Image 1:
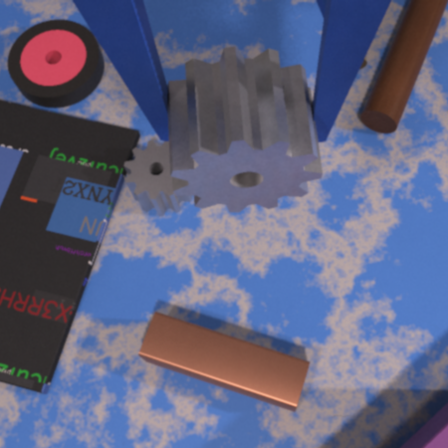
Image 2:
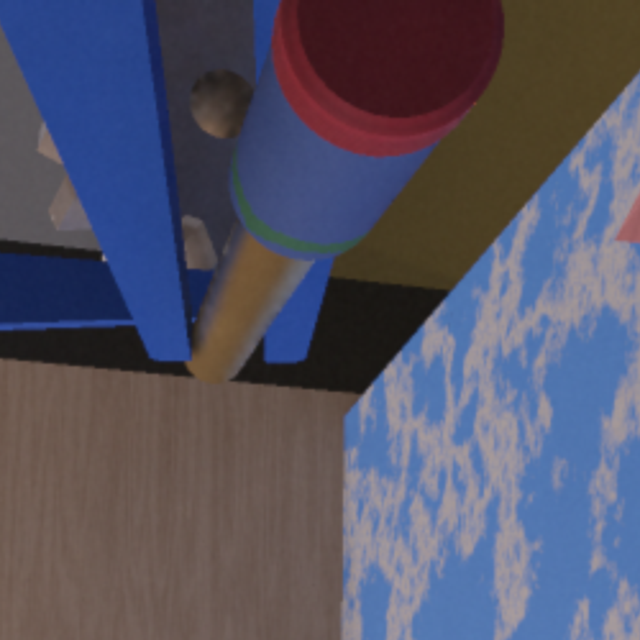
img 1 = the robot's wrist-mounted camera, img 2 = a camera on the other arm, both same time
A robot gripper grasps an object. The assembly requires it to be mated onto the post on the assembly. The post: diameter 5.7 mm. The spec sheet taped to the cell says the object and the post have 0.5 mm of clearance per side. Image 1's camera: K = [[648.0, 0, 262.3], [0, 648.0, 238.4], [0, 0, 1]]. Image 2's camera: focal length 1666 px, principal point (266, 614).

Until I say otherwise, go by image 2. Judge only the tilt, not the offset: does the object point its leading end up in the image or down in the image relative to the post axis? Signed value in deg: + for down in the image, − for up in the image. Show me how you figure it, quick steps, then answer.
Leading end at (223, 103)
20 mm back along its center line: (180, 165)
If it were straight, that would be at (207, 158)
The difference has a component of 8.0 px down in the image
At about 9.23 px/mm, that's 8.0 / 9.23 = 0.9 mm
Its back end leans asin(0.9 / 20) = 3° that way, so its leading end points up in the image
Answer: -3
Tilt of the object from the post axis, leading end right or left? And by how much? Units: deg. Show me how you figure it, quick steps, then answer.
Leading end at (223, 103)
20 mm back along its center line: (180, 165)
If it were straight, that would be at (207, 158)
The difference has a component of 27.5 px left
At about 9.21 px/mm, that's 27.5 / 9.21 = 3.0 mm
Its back end leans asin(3.0 / 20) = 9° that way, so its leading end points right
Answer: right, 9 degrees
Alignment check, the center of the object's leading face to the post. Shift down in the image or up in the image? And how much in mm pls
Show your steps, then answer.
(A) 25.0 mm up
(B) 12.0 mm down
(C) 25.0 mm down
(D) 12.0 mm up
Leading end at (223, 103), post at (214, 353)
Gap along the axis ≈ 5.6 mm
Pushed straight on, it lands at (229, 85)
Its miss has a component of 268.1 px up in the image
Scale that way ≈ 10.73 px/mm
Offset = 268.1 / 10.73 = 25.0 mm
Answer: C
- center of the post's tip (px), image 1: (353, 64)
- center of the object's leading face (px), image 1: (238, 93)
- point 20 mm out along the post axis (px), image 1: (361, 151)
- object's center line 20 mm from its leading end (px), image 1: (246, 176)
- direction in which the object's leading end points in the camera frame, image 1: [-0.09, -0.92, 0.38]
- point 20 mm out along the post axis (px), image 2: (198, 381)
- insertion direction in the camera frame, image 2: [0.11, 0.01, -0.99]
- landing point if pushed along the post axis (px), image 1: (237, 69)
